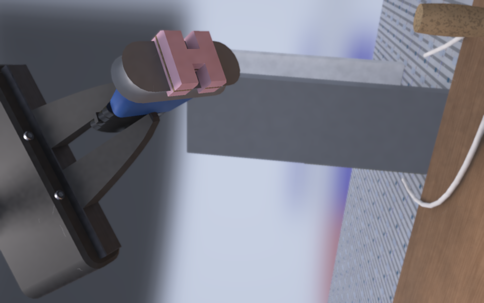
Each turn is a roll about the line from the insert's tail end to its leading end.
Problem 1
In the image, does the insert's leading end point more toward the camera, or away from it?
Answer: toward
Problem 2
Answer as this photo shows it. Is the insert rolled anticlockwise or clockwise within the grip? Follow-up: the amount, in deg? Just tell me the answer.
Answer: clockwise, 11°
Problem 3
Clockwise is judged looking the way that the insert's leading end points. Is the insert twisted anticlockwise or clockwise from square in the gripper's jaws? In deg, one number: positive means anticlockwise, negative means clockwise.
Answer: 11
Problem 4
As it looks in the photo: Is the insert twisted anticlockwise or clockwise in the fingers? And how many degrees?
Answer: clockwise, 11°
